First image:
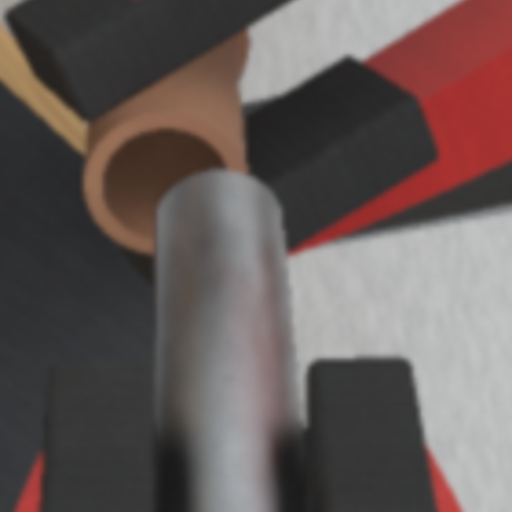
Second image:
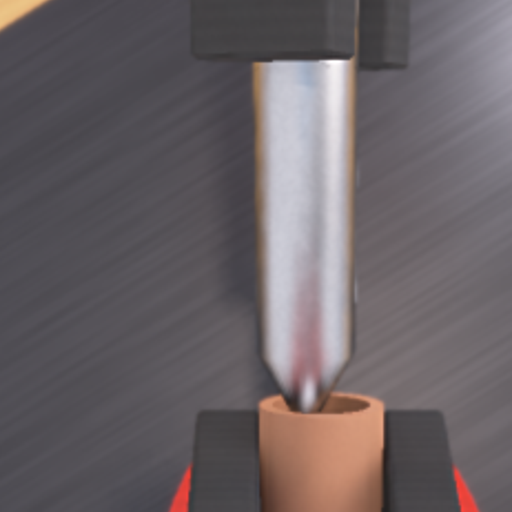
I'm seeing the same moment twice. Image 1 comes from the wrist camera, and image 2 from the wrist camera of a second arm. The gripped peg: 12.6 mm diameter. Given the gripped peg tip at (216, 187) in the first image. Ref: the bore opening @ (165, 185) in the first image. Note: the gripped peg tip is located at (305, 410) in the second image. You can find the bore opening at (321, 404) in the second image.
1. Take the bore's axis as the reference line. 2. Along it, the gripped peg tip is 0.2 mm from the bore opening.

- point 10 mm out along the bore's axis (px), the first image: (166, 237)
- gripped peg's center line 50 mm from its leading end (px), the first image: (232, 501)
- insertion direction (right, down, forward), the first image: [0.00, -0.61, 0.79]
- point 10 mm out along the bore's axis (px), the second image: (321, 327)
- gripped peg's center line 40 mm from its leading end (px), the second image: (305, 81)
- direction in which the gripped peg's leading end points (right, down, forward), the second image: [0.00, 0.97, 0.23]
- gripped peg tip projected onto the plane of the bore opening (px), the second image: (305, 411)
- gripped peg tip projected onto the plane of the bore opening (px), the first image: (216, 186)

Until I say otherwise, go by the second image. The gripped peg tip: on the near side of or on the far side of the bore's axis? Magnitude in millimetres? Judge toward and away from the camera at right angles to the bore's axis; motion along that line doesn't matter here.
near side, 5 mm

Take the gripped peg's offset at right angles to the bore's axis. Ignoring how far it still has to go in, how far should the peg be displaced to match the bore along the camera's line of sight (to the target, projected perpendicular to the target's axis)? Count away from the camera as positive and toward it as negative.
+5 mm
